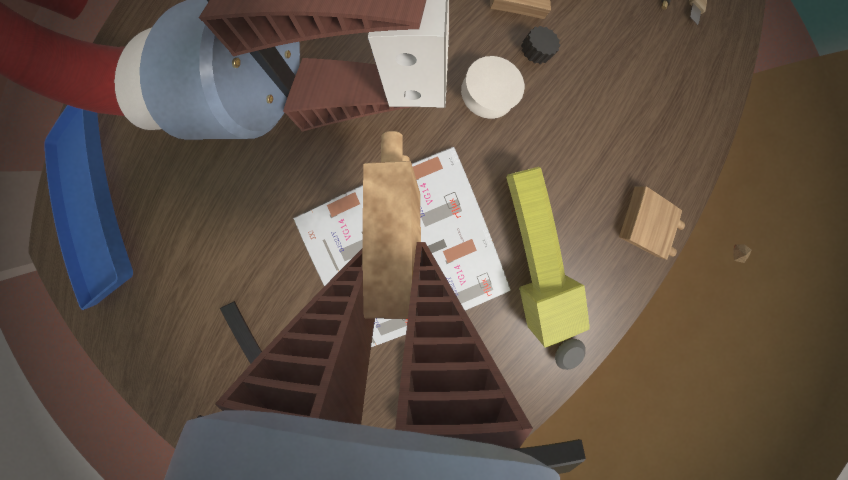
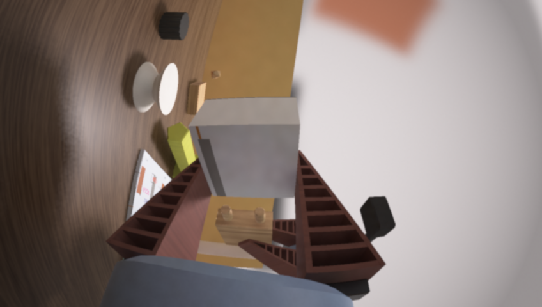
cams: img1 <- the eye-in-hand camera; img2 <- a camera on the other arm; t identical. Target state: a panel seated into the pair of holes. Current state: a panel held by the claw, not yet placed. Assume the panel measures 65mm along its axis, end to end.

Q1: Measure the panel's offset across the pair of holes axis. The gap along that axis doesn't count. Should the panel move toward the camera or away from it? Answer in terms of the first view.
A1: toward
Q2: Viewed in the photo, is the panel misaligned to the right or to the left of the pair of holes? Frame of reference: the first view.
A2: Left
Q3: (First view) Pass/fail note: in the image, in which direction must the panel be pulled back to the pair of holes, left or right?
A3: Right
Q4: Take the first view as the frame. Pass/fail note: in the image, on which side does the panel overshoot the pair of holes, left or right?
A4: Left
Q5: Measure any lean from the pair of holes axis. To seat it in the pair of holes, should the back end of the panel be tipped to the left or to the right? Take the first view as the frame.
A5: left
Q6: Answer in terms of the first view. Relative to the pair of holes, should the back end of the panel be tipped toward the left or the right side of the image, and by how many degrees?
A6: Toward the left side, 5 degrees
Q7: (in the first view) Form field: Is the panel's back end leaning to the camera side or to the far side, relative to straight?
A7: The back end leans 2° to the far side.
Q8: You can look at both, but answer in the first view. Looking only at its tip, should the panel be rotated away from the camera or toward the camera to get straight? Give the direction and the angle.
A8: Away from the camera, 2°
